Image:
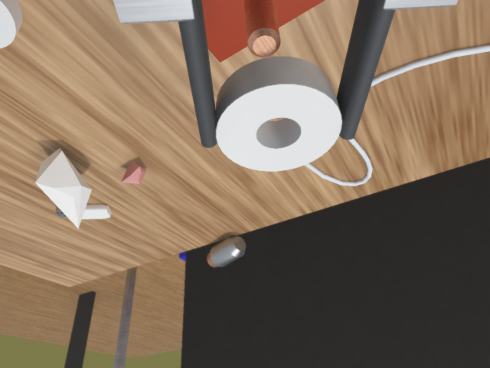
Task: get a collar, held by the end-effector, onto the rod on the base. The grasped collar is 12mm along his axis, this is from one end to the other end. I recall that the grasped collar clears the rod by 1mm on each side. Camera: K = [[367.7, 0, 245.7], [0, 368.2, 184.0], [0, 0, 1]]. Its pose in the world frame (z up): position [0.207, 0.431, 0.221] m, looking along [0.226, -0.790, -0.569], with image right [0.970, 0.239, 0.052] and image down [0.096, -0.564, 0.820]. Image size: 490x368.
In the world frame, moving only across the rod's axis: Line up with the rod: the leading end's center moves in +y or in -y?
+y
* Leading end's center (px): (274, 105)
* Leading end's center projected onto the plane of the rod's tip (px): (268, 56)
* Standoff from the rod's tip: 25 mm

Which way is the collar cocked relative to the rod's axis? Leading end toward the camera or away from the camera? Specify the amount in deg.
0°

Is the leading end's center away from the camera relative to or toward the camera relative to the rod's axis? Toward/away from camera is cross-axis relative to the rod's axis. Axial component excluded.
Away

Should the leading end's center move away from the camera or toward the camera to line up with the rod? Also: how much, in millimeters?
Toward, 4 mm
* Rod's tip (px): (264, 46)
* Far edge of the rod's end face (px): (265, 55)
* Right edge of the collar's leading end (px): (334, 96)

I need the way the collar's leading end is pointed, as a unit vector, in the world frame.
[0.00, 0.00, -1.00]

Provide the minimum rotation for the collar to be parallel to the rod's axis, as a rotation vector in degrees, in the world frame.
[0, 0, 0]
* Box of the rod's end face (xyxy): [253, 35, 276, 56]

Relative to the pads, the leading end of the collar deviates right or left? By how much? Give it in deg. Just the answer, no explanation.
0°
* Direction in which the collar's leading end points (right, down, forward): [-0.05, -0.82, 0.57]
